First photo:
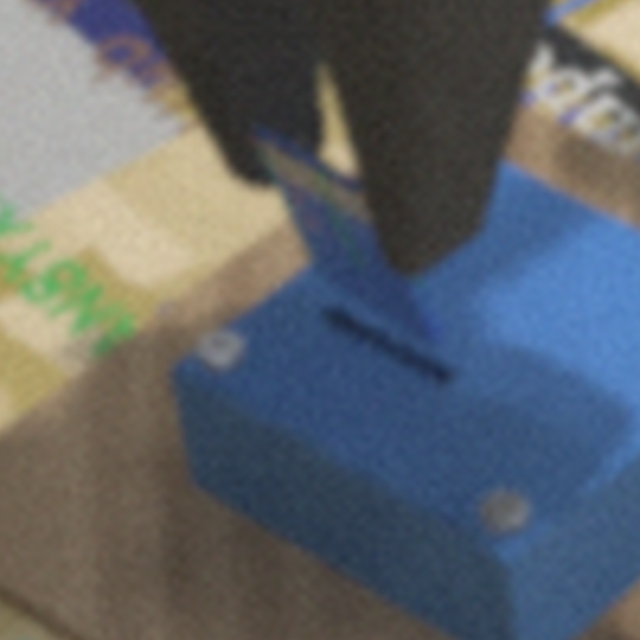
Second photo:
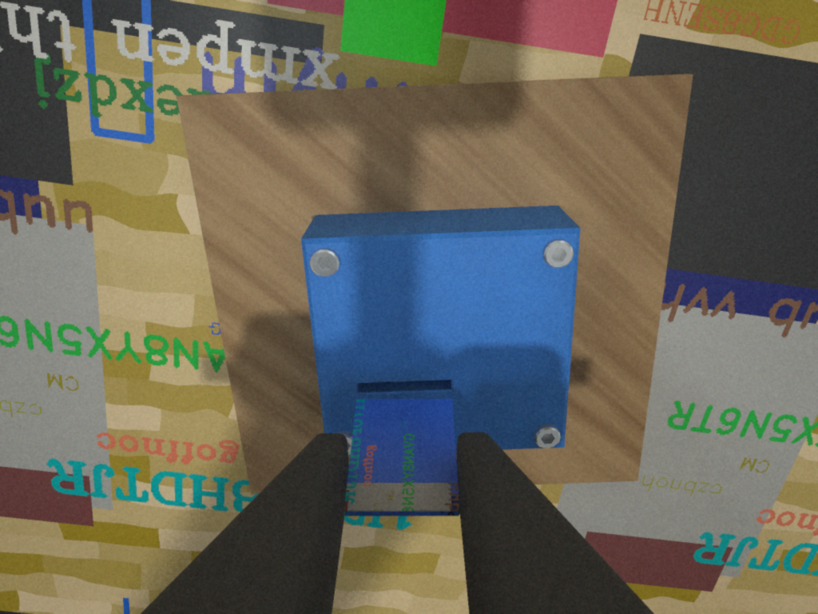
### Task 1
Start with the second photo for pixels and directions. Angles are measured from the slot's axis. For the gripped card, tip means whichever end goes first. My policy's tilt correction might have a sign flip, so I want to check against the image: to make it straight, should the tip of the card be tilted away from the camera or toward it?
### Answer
The tip should be tilted away from the camera.
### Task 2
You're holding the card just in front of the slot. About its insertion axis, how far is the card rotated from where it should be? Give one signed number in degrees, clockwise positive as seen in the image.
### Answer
+2°
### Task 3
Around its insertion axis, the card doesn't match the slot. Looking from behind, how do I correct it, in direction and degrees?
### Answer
Counter-clockwise by 2°
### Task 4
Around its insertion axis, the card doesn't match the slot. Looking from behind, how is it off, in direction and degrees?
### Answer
Clockwise by 2°
